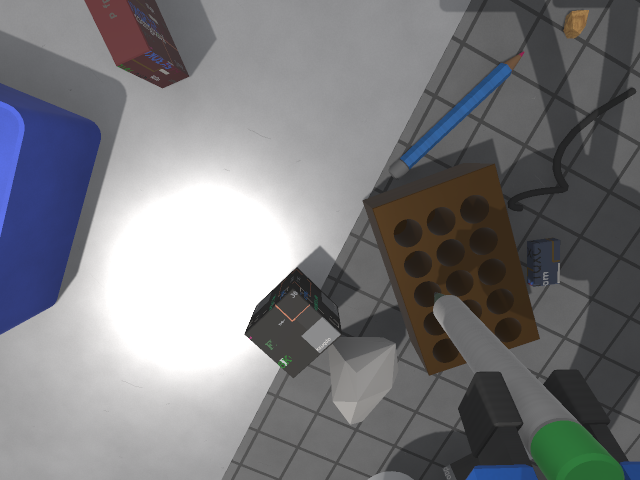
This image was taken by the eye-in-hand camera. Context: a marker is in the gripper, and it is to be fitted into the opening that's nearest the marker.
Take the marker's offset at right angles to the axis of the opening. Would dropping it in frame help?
Yes

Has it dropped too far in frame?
No

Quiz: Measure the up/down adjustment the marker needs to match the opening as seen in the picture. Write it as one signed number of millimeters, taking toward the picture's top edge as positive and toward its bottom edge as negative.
-3.6 mm

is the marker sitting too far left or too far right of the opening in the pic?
too far right

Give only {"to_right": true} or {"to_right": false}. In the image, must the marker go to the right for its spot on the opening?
{"to_right": false}

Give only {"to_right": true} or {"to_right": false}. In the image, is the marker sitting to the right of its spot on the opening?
{"to_right": true}

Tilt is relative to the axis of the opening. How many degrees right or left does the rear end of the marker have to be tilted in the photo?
3° right.

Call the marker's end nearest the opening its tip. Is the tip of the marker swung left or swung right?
It's swung right.

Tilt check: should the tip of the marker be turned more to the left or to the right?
left
